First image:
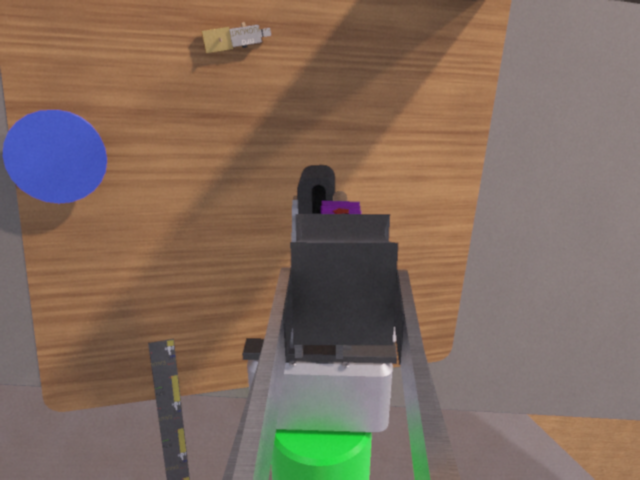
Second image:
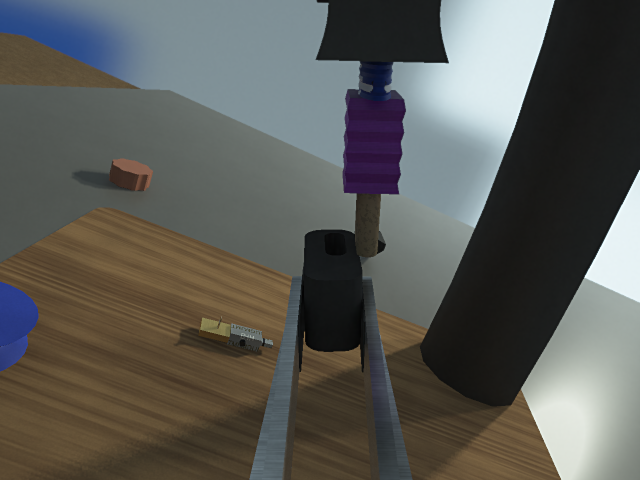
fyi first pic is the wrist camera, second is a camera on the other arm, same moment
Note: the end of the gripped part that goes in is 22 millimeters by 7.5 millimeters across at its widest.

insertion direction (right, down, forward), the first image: [0.05, -0.38, 0.92]
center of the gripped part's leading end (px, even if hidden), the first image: (340,210)
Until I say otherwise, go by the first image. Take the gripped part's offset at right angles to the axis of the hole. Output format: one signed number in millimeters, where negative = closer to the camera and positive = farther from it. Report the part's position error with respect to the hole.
1.7
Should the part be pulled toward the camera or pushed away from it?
pulled
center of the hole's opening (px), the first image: (319,204)
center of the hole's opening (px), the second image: (335,243)
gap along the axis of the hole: 0.3 mm
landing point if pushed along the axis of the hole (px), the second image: (365,246)
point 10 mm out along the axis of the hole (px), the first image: (318,211)
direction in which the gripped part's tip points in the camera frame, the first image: [0.02, -0.38, 0.92]
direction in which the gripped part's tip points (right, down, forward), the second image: [-0.02, 0.93, 0.38]
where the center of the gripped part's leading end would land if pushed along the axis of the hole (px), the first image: (340,209)
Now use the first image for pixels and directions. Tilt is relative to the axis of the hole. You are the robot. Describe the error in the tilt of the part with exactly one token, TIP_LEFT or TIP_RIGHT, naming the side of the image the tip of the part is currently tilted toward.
TIP_LEFT
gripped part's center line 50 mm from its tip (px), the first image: (341,247)
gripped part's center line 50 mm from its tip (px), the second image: (373,107)
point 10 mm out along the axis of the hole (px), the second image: (335,218)
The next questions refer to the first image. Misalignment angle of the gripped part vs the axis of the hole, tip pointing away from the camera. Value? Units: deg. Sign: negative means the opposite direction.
0
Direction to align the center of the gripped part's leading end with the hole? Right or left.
left
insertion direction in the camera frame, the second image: [0.01, 0.93, 0.38]
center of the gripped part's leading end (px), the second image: (365,245)
